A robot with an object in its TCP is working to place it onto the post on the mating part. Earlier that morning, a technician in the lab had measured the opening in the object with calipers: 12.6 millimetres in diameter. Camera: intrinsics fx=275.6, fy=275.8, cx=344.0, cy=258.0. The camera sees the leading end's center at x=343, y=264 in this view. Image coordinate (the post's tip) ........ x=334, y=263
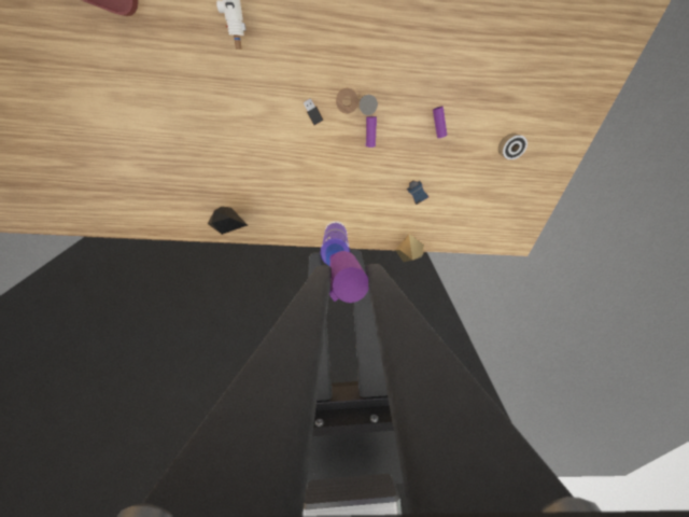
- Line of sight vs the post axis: 17.6°
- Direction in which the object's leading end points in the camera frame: [-0.08, -0.19, 0.98]
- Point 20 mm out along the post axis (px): x=334, y=275
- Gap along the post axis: 3 mm
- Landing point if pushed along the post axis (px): x=343, y=262
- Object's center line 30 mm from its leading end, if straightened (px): x=344, y=285
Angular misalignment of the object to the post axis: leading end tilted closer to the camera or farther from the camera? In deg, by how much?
Farther, 5.5°
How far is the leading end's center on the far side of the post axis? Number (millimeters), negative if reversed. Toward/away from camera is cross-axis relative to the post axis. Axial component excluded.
0
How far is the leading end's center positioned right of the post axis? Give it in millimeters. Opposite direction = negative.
5
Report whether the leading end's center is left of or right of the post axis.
Right
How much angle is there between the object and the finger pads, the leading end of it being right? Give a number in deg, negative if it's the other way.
-5.1
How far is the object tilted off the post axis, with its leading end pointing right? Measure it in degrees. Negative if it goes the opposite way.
-3.3
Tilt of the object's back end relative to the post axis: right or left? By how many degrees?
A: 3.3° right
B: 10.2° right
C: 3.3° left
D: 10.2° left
A
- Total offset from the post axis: 5 mm
